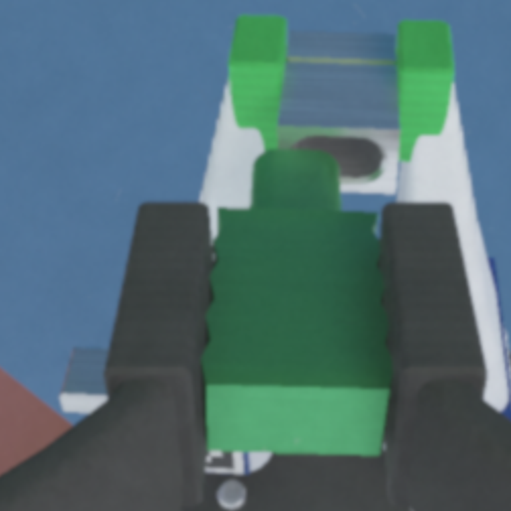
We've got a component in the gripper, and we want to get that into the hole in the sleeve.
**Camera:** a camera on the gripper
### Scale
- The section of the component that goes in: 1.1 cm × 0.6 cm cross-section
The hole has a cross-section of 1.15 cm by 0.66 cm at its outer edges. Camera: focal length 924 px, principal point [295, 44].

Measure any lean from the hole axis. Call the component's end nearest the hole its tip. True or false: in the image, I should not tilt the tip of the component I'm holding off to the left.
True
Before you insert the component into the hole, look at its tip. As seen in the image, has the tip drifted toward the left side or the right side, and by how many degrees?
The left side, 4 degrees
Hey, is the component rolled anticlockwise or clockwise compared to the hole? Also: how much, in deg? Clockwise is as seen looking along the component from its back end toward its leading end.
2 degrees clockwise
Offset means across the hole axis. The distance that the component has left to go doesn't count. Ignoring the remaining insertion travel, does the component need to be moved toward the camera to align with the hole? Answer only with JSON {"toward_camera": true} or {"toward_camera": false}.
{"toward_camera": true}
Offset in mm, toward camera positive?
-1.1 mm
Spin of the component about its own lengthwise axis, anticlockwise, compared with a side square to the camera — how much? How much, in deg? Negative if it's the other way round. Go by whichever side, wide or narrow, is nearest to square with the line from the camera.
-2
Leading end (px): [295, 166]
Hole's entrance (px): [337, 160]
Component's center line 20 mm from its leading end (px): [295, 287]
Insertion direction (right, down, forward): [0.06, -0.53, 0.85]
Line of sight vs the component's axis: 40 degrees
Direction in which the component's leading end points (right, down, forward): [0.00, -0.54, 0.84]
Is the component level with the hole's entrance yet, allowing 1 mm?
Yes
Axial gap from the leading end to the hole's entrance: 0.5 mm
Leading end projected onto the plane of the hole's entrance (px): [296, 164]
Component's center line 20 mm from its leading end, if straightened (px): [284, 284]
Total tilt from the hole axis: 4 degrees
